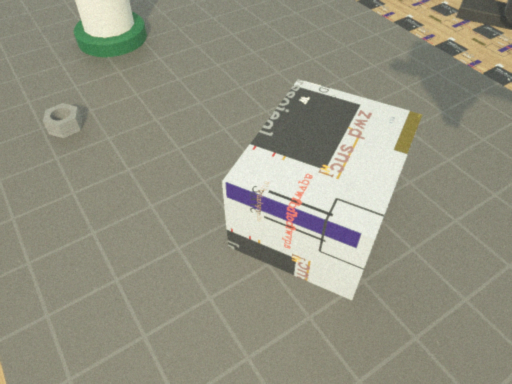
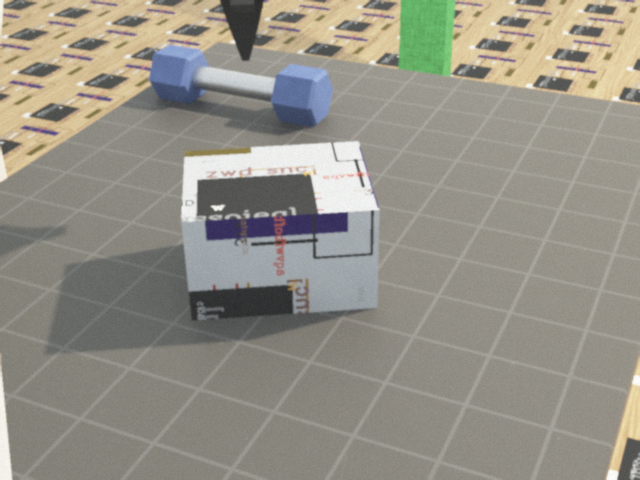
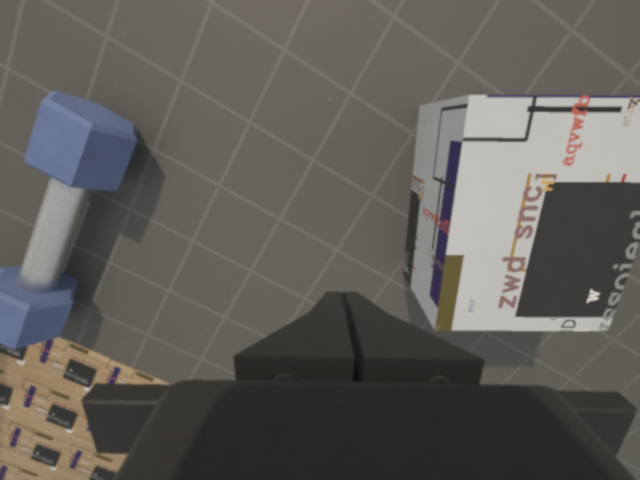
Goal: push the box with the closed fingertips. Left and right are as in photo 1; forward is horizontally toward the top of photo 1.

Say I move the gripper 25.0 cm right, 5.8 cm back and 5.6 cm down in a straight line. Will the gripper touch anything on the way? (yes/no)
no
